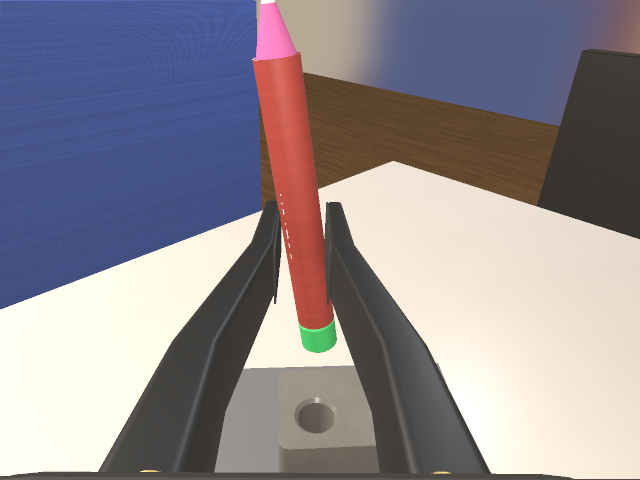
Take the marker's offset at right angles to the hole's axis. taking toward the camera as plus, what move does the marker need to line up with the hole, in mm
+1.1 mm
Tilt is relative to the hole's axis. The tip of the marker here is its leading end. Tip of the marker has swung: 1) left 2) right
2
